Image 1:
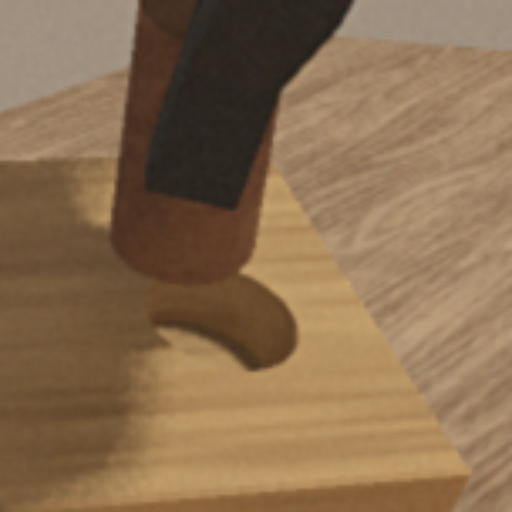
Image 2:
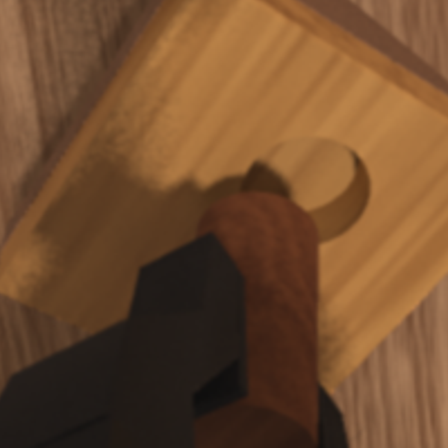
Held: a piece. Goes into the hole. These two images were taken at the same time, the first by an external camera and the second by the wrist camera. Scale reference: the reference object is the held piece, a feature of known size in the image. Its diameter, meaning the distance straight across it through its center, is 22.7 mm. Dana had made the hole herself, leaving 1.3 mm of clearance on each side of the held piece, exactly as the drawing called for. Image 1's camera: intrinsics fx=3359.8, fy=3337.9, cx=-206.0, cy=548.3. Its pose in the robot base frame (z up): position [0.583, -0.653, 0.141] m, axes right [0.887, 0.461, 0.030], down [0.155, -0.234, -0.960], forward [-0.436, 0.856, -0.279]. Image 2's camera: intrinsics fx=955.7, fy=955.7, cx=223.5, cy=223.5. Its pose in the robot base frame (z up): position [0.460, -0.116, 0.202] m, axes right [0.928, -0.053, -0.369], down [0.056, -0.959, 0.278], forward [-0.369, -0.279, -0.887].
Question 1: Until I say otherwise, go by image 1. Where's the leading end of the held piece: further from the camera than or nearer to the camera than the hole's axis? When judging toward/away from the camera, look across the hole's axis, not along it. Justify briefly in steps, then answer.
Image 1: leading end at [182, 237], hole at [221, 316]
Image 2: leading end at [257, 238], hole at [305, 193]
Let g be the gap along the axis, d the offset away from image 1's camera, and s the offset to the right in image 1
s ≈ -10.4 mm
In image 1 it looks 9.1 mm out along the axis: 0.8 g + 0.6 d + 0.01 s = 9.1
In image 2 it looks 5.9 mm out along the axis: 0.56 g - 0.83 d - 0.07 s = 5.9
Solving: g = 10.7 mm, d = 1.0 mm
=> further
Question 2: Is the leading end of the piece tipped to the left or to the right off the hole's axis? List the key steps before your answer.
Leading end at [182, 237]
10 mm back along its center line: [189, 188]
If it were straight, that would be at [201, 188]
The difference has a component of 11.4 px to the left
At about 6.53 px/mm, that's 11.4 / 6.53 = 1.7 mm
Its rear end leans asin(1.7 / 10) = 10° that way, so its leading end points to the right
=> right
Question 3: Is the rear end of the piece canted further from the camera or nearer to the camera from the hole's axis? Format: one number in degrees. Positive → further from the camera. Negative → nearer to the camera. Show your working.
If it were straight, the piece would be seen about 54° from end-on
It's seen about 50° from end-on
Its rear end leans 54 - 50 = 4° nearer to the camera, so its leading end points further from the camera
=> -4
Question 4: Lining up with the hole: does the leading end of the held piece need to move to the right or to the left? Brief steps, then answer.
Leading end at [182, 237], hole at [221, 316]
Gap along the axis ≈ 10.8 mm
Pushed straight in, it lands at [161, 288]
Its miss has a component of 66.4 px to the left
Scale that way ≈ 6.37 px/mm
Offset = 66.4 / 6.37 = 10.4 mm
=> right
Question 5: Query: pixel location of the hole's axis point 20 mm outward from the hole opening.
[262, 220]
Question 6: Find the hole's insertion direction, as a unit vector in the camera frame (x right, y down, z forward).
[-0.22, 0.69, 0.69]
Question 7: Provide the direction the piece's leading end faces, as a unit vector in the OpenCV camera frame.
[-0.03, 0.69, 0.72]
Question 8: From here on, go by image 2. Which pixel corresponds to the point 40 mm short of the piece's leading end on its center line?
[243, 418]
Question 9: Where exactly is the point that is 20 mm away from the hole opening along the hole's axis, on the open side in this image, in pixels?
[320, 256]
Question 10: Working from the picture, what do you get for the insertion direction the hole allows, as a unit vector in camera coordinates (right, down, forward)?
[-0.06, -0.57, 0.82]
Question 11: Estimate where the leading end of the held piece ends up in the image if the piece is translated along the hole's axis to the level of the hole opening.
[252, 206]
